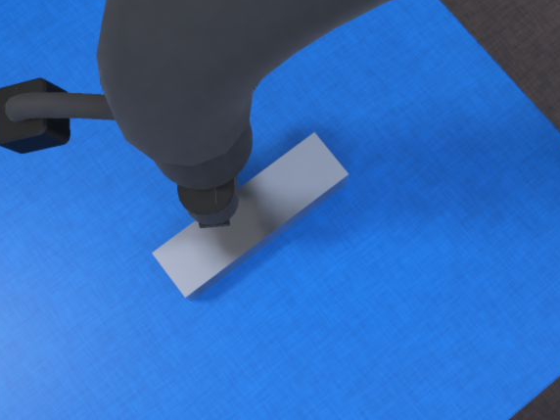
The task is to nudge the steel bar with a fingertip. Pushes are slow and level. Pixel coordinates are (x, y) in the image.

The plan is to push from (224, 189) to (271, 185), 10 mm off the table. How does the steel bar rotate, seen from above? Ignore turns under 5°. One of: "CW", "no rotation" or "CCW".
CW
